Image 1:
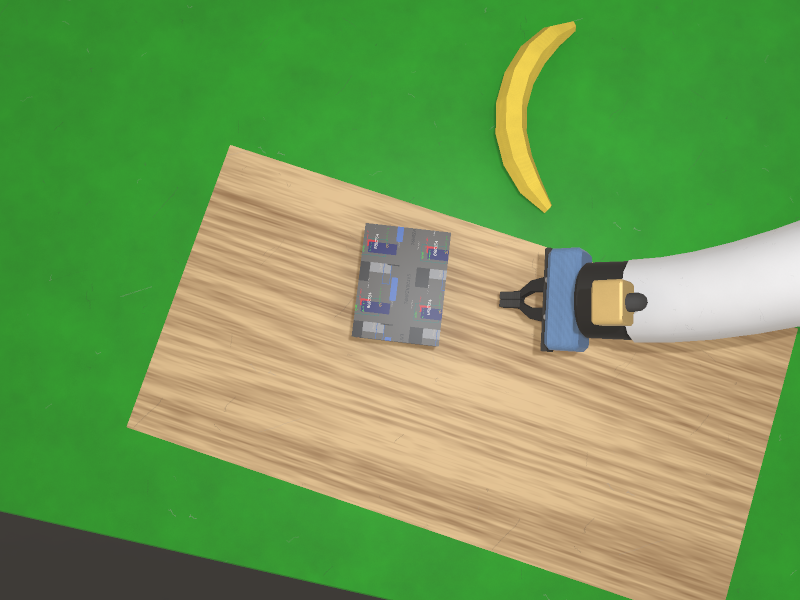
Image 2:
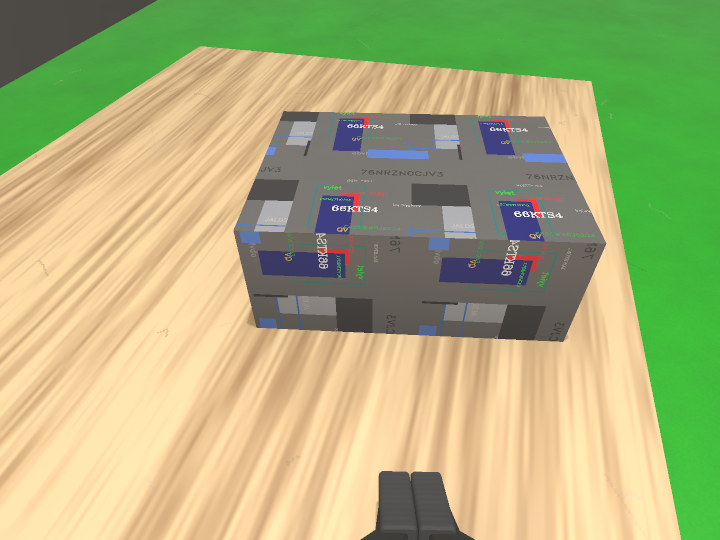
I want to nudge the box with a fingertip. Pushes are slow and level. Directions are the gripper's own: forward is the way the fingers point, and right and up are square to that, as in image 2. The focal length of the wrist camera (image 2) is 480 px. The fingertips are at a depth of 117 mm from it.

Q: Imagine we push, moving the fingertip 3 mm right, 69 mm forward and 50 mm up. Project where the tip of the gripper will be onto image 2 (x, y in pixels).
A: [404, 261]

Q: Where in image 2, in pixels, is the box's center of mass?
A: [409, 215]

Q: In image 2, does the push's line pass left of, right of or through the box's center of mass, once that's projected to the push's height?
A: Through it

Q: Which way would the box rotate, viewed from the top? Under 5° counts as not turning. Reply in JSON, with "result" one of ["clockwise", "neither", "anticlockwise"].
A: {"result": "neither"}

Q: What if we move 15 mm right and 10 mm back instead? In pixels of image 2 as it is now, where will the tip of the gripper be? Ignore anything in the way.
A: [480, 521]

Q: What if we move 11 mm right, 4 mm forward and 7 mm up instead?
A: [454, 459]
